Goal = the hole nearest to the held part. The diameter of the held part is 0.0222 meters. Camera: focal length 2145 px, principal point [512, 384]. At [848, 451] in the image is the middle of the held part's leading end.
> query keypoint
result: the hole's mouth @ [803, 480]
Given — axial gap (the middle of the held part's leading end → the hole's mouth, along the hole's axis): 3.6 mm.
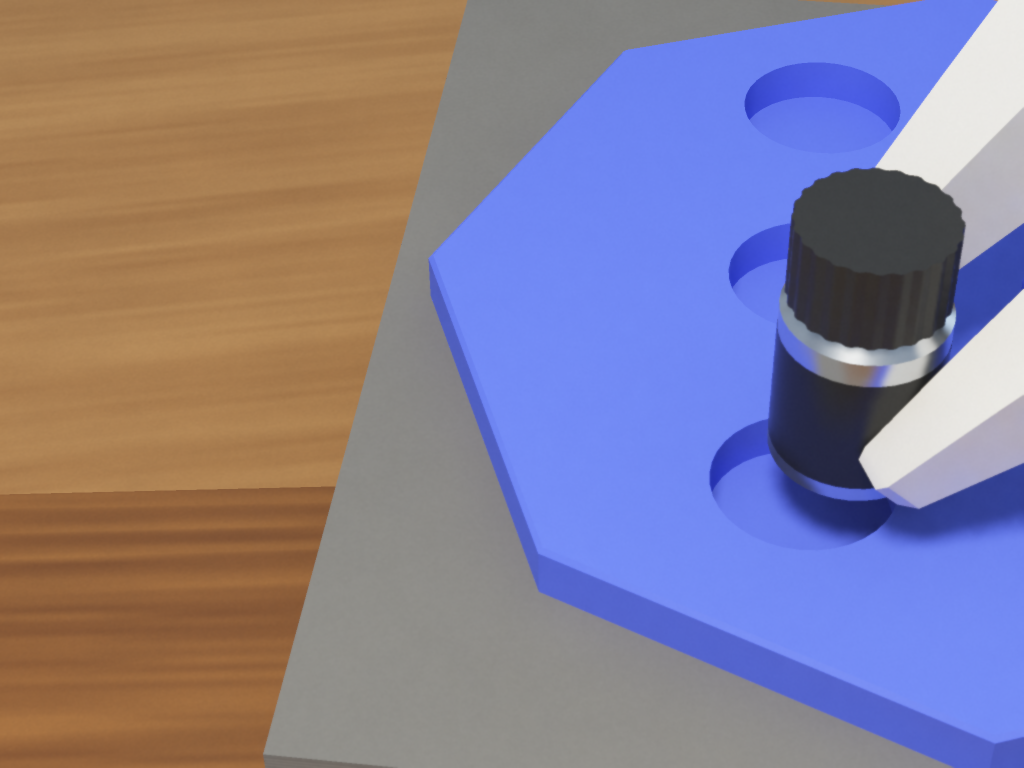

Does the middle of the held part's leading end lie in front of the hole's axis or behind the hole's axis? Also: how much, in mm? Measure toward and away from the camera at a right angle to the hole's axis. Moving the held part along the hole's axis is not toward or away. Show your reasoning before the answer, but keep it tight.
Lower end at [848, 451], hole at [803, 480]
Gap along the axis ≈ 3.6 mm
Pushed straight in, it lands at [846, 470]
Its miss has a component of 15.1 px away from the viewer
Scale that way ≈ 5.22 px/mm
Offset = 15.1 / 5.22 = 2.9 mm
Answer: 2.9 mm behind

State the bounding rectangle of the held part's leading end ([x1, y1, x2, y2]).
[781, 405, 916, 500]

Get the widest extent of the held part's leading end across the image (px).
136

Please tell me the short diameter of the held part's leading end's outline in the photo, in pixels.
93

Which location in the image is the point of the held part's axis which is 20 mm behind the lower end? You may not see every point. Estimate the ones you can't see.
[862, 340]

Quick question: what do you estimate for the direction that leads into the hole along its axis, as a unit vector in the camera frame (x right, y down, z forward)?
[0.02, 0.73, 0.68]

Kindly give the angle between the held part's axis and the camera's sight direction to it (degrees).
46

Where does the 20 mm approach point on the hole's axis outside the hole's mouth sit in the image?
[815, 371]

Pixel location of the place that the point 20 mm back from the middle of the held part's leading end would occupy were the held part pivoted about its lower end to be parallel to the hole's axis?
[862, 340]
